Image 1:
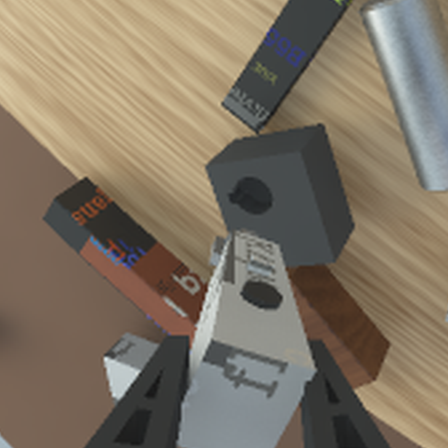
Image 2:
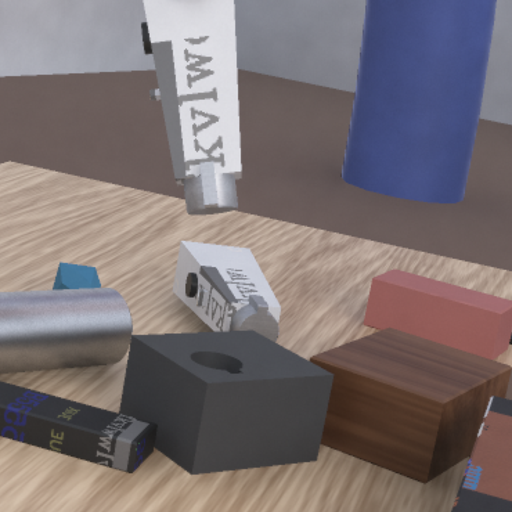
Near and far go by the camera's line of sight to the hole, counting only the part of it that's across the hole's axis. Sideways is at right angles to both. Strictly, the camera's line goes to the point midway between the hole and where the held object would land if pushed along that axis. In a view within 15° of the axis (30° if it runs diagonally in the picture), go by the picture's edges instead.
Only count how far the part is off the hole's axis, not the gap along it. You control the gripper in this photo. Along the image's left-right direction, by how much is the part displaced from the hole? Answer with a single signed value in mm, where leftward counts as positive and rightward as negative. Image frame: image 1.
-8.9 mm
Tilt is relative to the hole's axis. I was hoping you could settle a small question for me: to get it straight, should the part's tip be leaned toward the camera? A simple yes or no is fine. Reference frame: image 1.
Yes
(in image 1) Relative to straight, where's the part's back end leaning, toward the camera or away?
It's leaning toward the camera.
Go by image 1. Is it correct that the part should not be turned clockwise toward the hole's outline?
Yes
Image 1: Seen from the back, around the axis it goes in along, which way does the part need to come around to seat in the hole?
Counterclockwise
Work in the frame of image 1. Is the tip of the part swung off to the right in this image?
No.
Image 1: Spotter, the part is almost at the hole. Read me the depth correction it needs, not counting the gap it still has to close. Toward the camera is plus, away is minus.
-10.3 mm
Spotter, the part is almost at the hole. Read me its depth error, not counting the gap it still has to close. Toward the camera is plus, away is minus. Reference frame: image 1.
+10.3 mm
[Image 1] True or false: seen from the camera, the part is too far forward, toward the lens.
True
